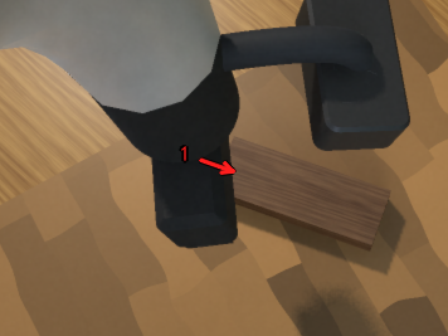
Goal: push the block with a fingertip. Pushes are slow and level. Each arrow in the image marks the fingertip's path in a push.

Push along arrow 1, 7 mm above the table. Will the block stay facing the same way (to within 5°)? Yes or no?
Yes
